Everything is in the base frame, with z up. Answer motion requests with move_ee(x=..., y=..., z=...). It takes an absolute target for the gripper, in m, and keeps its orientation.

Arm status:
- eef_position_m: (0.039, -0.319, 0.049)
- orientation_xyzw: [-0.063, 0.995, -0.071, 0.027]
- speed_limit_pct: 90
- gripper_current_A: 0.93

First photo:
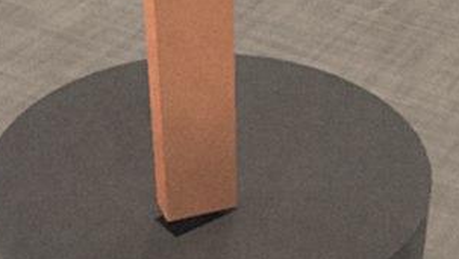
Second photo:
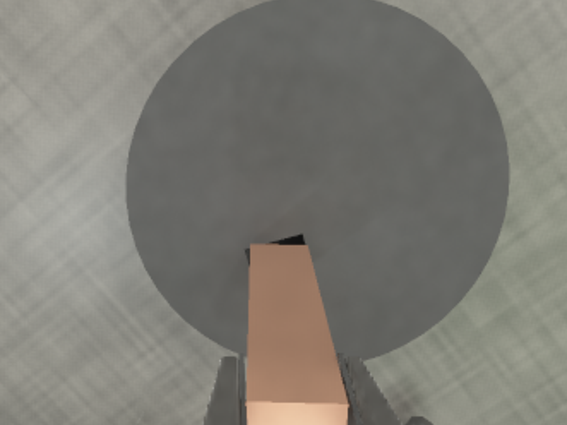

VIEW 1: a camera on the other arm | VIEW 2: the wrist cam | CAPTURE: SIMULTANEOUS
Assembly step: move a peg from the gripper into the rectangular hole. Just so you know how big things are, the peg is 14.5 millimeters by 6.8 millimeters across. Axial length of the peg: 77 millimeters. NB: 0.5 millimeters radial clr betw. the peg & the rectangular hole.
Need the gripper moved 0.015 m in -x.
move_ee(x=0.024, y=-0.319, z=0.049)

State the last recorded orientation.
[-0.063, 0.995, -0.071, 0.027]
